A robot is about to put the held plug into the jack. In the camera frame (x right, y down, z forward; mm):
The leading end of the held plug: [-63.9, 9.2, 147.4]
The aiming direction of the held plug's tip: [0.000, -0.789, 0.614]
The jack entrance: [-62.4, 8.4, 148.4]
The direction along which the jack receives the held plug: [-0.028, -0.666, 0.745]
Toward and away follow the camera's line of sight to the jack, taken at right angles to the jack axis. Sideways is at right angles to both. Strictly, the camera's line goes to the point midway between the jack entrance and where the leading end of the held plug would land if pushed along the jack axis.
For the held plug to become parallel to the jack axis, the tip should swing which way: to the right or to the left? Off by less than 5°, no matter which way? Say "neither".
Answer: neither

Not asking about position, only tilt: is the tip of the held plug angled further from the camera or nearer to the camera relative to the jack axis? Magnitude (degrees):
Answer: 10° nearer

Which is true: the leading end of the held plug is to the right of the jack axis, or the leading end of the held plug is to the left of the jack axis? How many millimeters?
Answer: 1 mm left
